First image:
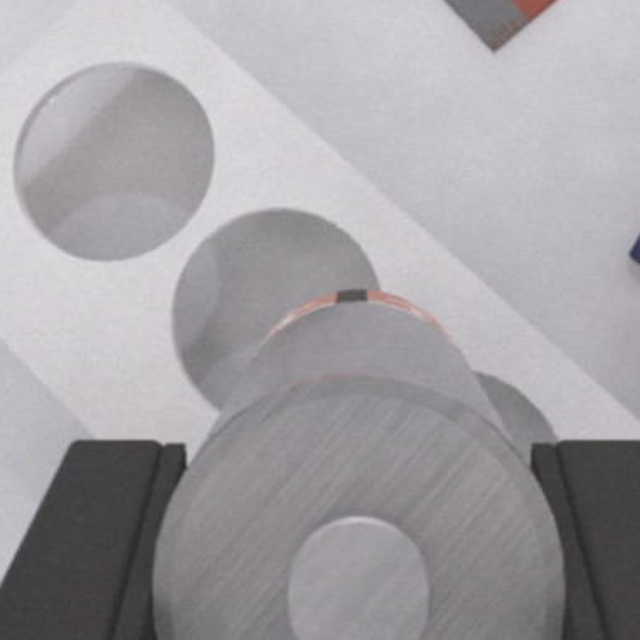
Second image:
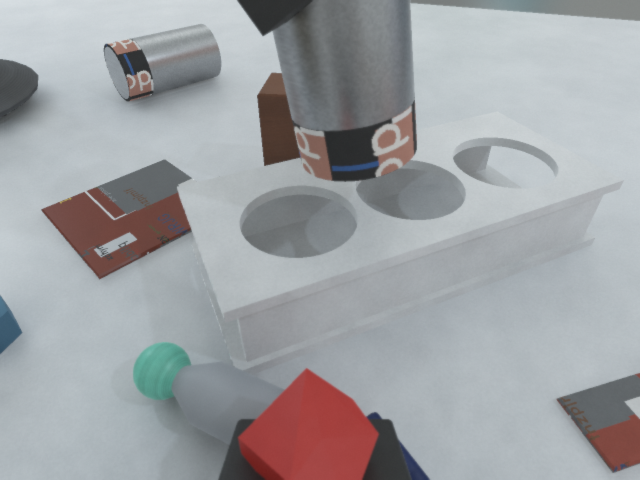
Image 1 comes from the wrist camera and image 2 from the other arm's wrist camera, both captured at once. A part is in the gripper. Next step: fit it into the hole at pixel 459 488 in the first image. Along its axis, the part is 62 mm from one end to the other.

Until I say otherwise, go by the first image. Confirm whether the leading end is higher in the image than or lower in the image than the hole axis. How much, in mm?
higher, 12 mm

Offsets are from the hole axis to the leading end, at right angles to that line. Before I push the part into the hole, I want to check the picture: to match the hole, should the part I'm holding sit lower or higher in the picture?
lower

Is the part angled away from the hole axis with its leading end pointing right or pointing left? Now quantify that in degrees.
left, 1°

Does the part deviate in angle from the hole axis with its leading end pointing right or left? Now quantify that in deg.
left, 1°

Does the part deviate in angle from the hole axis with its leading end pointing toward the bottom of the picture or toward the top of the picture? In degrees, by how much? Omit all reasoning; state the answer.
up, 10°

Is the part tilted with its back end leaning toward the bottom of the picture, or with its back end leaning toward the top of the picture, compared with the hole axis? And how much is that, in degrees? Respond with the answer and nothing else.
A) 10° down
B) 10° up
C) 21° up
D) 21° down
A

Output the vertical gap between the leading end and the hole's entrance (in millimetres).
17 mm

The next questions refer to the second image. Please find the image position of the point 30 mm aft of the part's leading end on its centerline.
(343, 43)

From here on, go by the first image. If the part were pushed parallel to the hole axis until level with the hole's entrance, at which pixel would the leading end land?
(360, 402)

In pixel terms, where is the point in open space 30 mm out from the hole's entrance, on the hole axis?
(478, 521)

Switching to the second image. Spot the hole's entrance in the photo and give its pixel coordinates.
(298, 218)

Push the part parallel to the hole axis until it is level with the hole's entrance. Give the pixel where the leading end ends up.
(355, 200)

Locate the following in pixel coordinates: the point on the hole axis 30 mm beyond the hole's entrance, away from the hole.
(294, 123)

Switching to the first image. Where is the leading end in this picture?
(358, 408)

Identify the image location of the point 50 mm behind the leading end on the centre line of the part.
(358, 538)

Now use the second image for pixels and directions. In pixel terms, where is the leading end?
(358, 152)

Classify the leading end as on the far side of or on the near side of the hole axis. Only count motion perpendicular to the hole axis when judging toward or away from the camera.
far side

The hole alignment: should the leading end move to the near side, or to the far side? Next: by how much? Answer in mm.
near side, 9 mm
